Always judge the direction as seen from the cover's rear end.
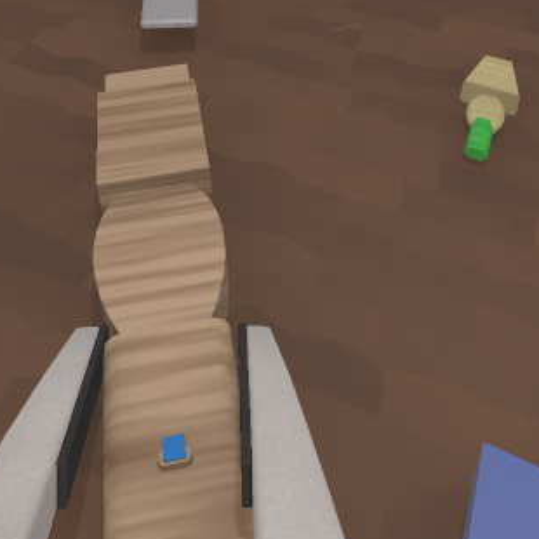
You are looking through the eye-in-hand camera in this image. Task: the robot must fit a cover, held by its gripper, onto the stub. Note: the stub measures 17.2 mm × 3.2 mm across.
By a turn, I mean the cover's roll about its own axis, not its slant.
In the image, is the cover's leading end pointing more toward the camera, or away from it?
Away
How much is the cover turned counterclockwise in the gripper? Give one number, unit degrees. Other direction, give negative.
3
